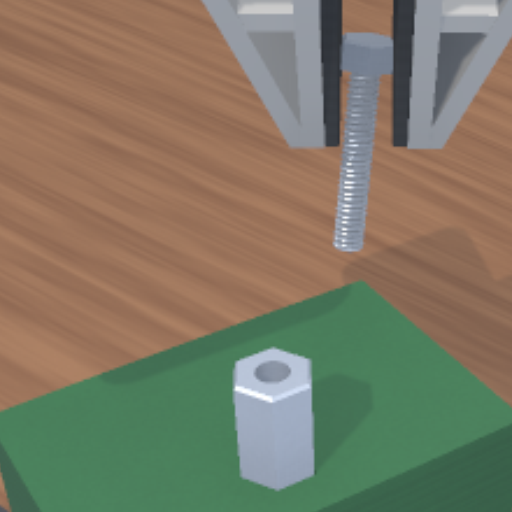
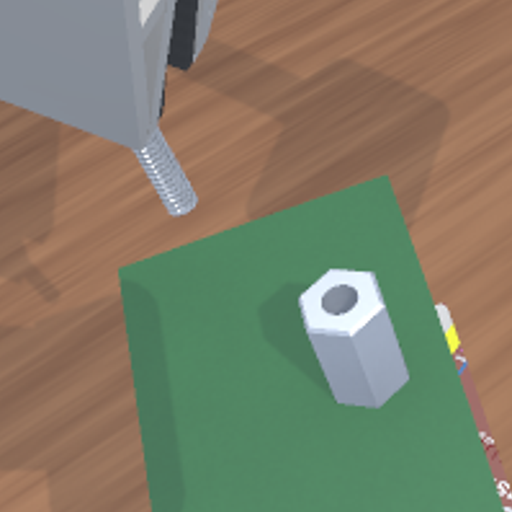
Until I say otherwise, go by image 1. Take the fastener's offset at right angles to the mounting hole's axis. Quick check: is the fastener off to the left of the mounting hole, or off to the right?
It's off to the right.
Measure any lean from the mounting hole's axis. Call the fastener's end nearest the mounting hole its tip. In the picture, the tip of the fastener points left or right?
left
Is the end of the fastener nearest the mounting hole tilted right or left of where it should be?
left
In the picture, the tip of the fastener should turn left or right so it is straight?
right
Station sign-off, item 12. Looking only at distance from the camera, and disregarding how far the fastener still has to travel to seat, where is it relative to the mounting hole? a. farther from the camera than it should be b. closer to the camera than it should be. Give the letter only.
a
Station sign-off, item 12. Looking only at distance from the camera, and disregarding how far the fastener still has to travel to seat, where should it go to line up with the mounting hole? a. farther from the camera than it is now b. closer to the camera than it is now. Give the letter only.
b
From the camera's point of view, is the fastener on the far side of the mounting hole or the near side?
The far side
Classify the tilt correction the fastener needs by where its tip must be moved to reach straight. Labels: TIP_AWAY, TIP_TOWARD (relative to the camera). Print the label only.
TIP_AWAY
